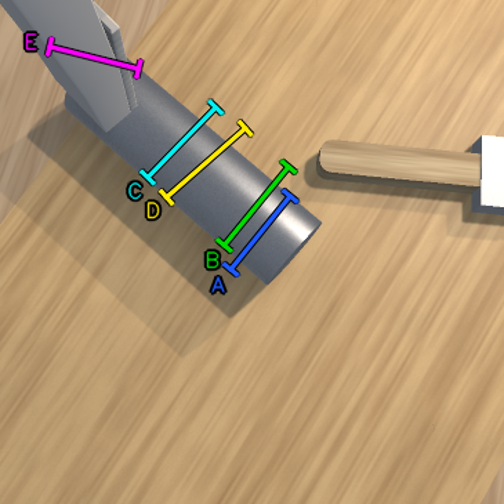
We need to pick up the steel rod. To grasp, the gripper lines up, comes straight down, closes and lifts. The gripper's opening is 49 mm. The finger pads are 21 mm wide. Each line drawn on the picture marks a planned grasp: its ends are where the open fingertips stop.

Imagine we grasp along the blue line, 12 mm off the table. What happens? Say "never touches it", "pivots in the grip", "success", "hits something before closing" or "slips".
pivots in the grip
